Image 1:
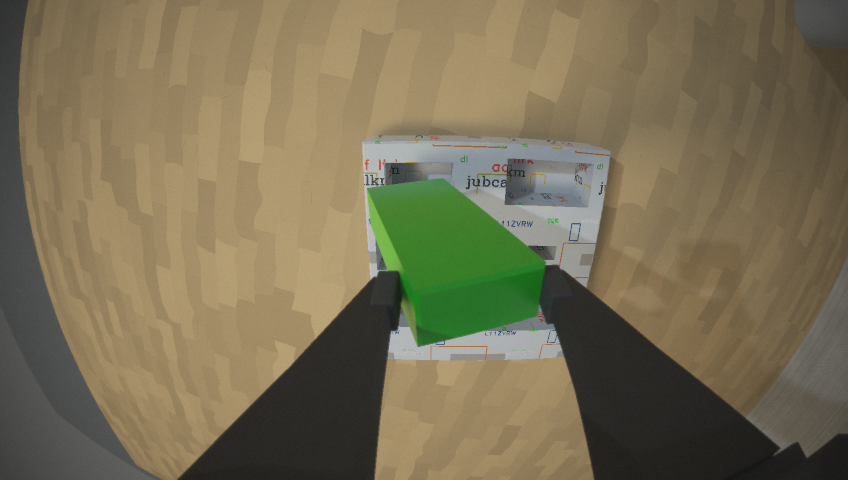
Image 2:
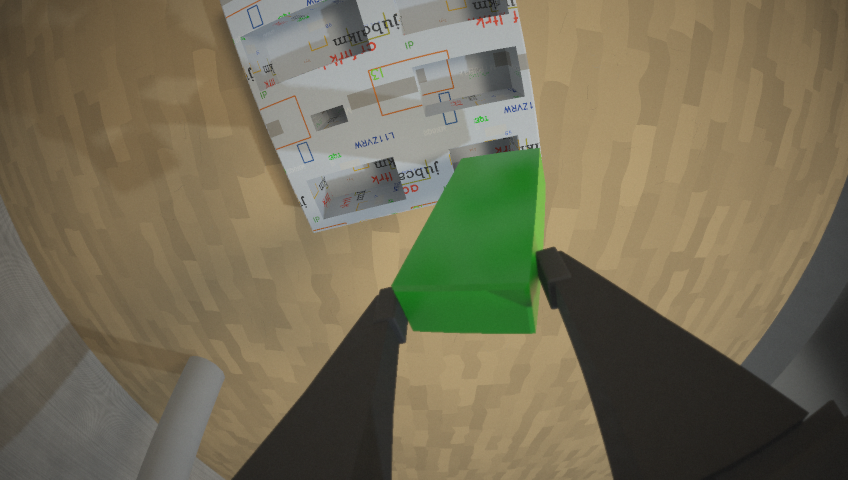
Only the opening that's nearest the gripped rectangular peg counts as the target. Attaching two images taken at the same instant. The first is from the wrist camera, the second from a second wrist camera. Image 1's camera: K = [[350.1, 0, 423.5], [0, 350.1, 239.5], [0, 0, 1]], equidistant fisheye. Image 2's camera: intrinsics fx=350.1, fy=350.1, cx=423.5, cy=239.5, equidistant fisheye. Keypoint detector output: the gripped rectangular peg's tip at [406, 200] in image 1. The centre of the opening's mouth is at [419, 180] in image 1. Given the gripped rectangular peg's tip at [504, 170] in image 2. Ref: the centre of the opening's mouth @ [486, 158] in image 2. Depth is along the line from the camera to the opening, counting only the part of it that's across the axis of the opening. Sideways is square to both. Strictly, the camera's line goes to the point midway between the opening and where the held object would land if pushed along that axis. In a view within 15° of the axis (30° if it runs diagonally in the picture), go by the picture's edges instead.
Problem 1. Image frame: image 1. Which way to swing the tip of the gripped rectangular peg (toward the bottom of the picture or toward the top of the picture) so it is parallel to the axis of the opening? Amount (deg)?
1° down
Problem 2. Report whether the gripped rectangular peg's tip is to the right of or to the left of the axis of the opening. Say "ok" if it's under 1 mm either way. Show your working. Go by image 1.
Tip at [406, 200], opening at [419, 180]
Gap along the axis ≈ 27.2 mm
Pushed straight in, it lands at [410, 186]
Its miss has a component of 8.9 px to the left
Scale that way ≈ 1.78 px/mm
Offset = 8.9 / 1.78 = 5.0 mm
Answer: left
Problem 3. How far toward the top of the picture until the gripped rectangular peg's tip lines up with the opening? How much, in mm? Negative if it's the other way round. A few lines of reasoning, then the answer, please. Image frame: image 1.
Tip at [406, 200], opening at [419, 180]
Gap along the axis ≈ 27.2 mm
Pushed straight in, it lands at [410, 186]
Its miss has a component of 6.4 px toward the bottom of the picture
Scale that way ≈ 1.72 px/mm
Offset = 6.4 / 1.72 = 3.7 mm
Answer: 3.7
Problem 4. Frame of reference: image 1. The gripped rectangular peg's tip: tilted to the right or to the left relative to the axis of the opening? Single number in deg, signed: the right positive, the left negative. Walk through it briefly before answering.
Tip at [406, 200]
50 mm back along its center line: [437, 243]
If it were straight, that would be at [394, 242]
The difference has a component of 42.6 px to the right
At about 2.78 px/mm, that's 42.6 / 2.78 = 15.3 mm
Its tail end leans asin(15.3 / 50) = 18° that way, so its tip points to the left
Answer: -18
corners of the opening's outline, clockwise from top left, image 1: [384, 163], [453, 163], [452, 197], [386, 196]
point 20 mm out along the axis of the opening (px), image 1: [417, 189]
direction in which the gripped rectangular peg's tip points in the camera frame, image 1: [-0.27, -0.41, 0.87]
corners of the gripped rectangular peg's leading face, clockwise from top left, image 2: [464, 159], [537, 149], [542, 181], [473, 189]
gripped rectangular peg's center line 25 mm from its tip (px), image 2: [497, 194]
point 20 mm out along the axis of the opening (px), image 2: [492, 173]
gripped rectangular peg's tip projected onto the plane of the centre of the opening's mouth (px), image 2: [493, 150]
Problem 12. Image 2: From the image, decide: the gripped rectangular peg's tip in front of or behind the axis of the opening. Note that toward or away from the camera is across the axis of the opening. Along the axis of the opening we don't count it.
in front
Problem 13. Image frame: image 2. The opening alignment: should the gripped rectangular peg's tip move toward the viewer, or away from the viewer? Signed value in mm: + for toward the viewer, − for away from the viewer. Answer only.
-2.3
